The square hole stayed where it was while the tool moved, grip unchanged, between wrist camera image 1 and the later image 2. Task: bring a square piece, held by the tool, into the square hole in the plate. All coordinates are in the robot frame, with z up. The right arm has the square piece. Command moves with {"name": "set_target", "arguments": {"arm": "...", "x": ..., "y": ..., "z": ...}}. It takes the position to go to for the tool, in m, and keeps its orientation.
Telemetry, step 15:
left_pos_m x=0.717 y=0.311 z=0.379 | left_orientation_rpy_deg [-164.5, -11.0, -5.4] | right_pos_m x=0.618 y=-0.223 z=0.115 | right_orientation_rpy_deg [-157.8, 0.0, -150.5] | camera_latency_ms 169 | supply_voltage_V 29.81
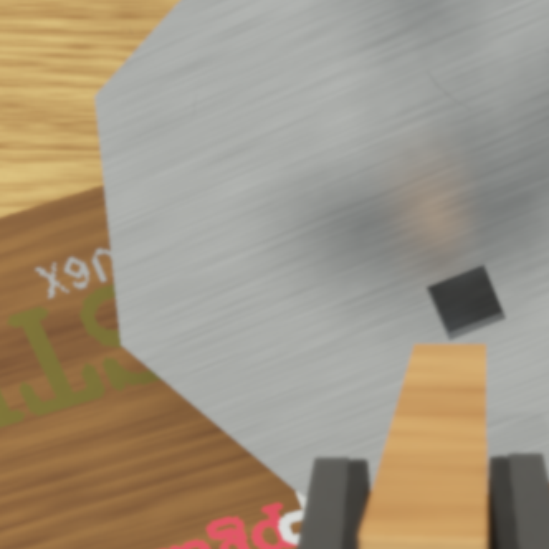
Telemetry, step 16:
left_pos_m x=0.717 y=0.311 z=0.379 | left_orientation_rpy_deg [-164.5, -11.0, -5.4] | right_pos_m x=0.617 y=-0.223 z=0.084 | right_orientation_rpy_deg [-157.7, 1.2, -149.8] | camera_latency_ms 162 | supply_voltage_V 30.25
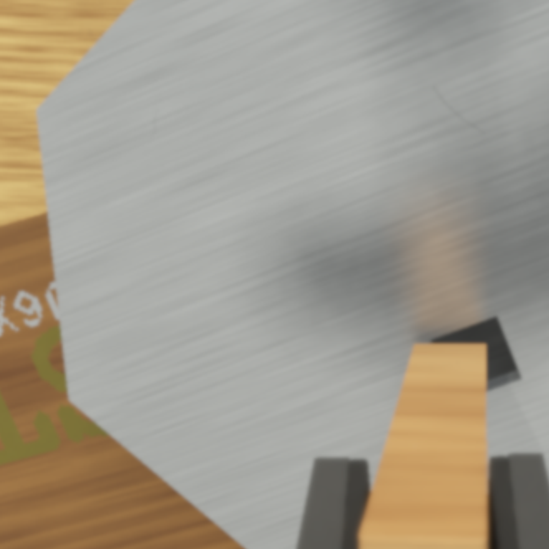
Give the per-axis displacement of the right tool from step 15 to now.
x=-0.001 y=0.000 z=-0.031

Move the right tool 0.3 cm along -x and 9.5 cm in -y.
{"name": "set_target", "arguments": {"arm": "right", "x": 0.614, "y": -0.318, "z": 0.084}}
